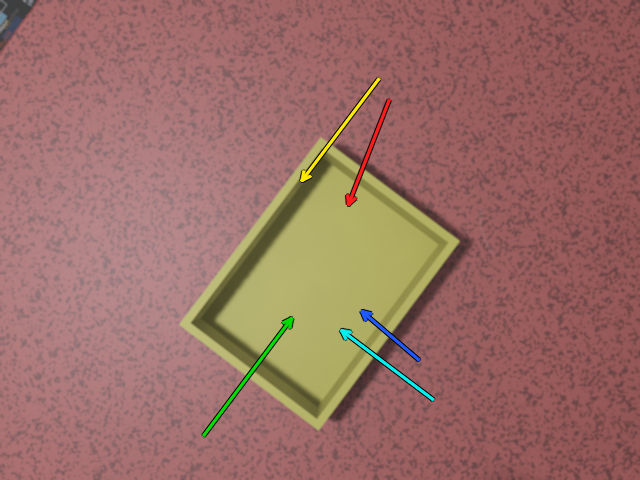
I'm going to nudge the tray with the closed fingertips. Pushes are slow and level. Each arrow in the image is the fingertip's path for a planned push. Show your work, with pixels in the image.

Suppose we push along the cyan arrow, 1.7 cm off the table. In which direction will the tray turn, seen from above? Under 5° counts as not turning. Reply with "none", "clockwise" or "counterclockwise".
Center of mass: [319, 281]
Path: [432, 399] to [341, 330]
Looking along the push, its line passes 1.4 cm left of the center of mass.
Pushing on the left turns it clockwise.
Answer: clockwise
